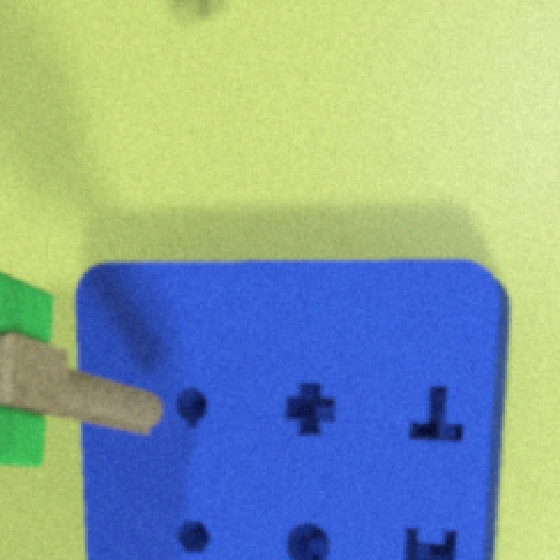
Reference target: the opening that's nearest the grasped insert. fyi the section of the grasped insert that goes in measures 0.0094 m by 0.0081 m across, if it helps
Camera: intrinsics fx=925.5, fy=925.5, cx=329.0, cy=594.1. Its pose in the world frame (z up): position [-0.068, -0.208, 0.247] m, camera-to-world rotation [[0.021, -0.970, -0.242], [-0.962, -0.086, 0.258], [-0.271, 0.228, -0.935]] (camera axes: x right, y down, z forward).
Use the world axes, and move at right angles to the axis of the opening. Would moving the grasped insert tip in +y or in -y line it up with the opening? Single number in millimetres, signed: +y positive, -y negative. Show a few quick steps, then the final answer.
Move down in the image ≈ -0.1 mm, along [-0.99, -0.11, 0.00]
Move away from the camera ≈ -0.8 mm, along [-0.11, 0.99, 0.00]
y: -0.1 × -0.11 + -0.8 × 0.99 = -0.8 mm
So: -0.8

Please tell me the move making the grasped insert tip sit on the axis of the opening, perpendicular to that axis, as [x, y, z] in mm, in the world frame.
[0.2, -0.7, 0.0]

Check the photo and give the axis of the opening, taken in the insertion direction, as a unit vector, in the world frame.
[0.00, 0.00, -1.00]

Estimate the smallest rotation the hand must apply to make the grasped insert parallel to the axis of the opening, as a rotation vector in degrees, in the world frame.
[0, -9, 0]

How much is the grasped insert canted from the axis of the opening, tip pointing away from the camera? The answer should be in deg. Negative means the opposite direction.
1

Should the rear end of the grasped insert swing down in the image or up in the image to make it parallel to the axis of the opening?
Down

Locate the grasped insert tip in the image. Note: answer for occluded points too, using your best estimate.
[146, 409]

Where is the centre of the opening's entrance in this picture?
[191, 405]

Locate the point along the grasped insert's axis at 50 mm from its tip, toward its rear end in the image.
[15, 376]

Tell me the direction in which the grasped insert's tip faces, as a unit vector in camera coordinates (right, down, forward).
[0.27, -0.08, 0.96]

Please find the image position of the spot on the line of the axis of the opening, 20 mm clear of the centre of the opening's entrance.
[155, 408]

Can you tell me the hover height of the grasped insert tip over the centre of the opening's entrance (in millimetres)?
23.4 mm

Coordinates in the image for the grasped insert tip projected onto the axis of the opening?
[149, 408]

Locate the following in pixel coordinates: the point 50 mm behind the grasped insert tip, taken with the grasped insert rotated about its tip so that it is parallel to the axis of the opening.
[16, 421]

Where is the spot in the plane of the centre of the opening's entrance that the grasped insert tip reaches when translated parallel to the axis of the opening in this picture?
[188, 406]

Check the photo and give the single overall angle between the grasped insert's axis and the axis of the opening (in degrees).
9 degrees
